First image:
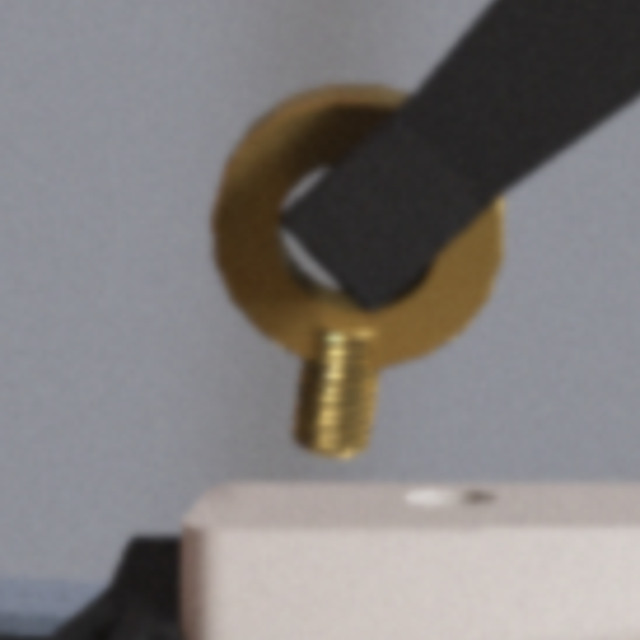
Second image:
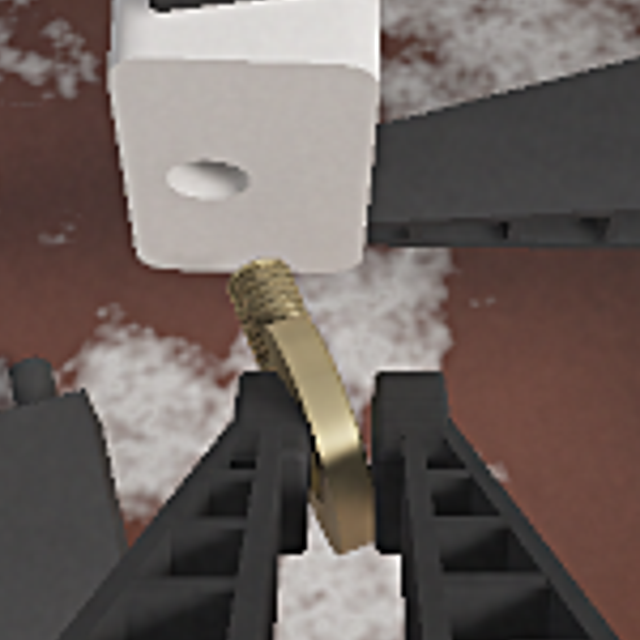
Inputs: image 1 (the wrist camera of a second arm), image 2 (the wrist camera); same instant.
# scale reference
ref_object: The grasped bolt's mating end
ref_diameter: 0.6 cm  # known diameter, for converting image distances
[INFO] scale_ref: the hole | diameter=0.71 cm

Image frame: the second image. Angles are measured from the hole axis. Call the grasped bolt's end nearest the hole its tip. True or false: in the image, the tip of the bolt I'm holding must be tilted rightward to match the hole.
True
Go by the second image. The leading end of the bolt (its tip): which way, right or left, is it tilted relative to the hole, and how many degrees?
Left, 20°
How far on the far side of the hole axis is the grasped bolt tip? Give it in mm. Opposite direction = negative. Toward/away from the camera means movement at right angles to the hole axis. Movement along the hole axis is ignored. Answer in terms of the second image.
8.8
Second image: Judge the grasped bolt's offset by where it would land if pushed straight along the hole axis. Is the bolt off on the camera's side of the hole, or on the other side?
the other side
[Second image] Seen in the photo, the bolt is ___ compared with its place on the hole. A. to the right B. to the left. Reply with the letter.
A
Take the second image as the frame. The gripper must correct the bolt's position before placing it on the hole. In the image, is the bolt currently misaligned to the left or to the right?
To the right
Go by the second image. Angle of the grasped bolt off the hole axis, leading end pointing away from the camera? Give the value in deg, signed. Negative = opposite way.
10
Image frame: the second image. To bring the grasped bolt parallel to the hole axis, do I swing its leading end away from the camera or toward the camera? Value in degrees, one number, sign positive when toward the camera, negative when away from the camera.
10
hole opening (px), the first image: (452, 497)
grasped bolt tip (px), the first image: (330, 440)
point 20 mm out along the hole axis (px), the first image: (453, 236)
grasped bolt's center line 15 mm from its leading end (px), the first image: (356, 254)
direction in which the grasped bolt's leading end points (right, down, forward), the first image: [-0.19, 0.89, 0.43]
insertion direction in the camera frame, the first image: [-0.01, 0.99, 0.11]
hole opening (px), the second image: (208, 179)
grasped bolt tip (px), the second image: (257, 276)
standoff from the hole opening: 5.0 mm
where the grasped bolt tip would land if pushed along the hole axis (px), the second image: (259, 226)
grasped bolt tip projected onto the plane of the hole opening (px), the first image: (330, 506)
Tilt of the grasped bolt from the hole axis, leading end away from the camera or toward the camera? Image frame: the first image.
away
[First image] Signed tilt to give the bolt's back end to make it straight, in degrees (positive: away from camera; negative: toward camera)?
+21°
